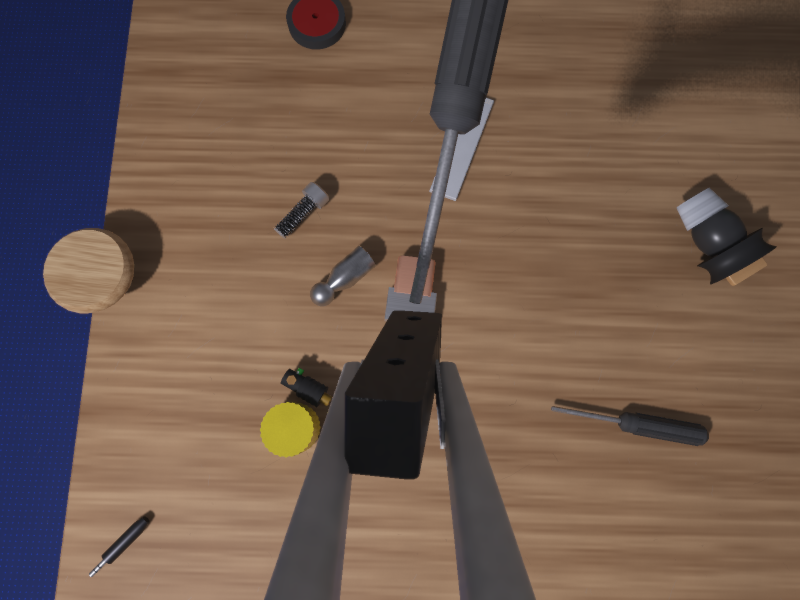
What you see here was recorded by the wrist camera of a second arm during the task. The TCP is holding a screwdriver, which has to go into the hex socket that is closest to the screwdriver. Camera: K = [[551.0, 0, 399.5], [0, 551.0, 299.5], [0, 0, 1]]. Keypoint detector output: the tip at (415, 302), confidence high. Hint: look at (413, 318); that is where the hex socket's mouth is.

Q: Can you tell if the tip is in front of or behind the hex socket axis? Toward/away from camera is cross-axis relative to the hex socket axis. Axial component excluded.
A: in front
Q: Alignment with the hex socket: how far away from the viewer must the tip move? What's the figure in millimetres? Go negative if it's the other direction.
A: 4.5
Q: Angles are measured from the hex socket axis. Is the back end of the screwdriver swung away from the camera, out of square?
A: Yes
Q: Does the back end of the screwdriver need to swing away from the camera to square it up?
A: No
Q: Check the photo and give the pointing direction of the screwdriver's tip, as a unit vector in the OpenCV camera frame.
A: [-0.20, 0.97, 0.16]
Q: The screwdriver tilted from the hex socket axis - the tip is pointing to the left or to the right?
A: left
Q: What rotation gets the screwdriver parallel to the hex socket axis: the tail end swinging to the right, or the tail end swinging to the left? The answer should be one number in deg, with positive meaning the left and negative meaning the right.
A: 10
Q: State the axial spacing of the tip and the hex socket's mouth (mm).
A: 5.7
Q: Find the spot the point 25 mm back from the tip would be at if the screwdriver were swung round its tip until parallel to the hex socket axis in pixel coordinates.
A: (418, 210)
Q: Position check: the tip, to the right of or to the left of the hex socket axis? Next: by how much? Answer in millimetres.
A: 0.2 mm right
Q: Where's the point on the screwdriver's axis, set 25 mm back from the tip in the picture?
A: (434, 212)
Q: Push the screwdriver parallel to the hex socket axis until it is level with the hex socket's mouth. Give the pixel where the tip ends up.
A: (414, 322)
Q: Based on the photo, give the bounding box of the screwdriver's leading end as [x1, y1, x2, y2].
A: [409, 301, 420, 304]
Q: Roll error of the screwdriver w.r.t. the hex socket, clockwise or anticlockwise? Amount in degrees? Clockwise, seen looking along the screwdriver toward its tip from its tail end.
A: Can't tell exactly from this view: somewhere between 34° clockwise and 2° anticlockwise. A closer look or another angle would help.
